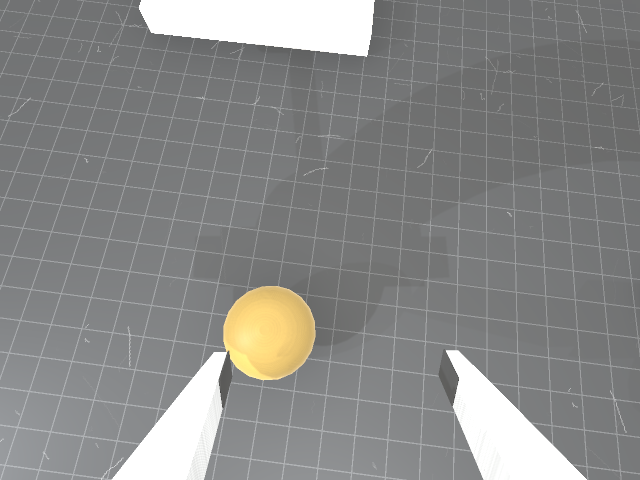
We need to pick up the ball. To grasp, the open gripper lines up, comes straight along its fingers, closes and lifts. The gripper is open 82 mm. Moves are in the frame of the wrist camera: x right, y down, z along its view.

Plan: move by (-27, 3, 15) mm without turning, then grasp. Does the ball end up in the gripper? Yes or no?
No

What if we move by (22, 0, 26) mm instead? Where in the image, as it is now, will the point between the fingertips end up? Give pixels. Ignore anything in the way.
(381, 343)

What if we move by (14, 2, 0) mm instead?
(373, 368)
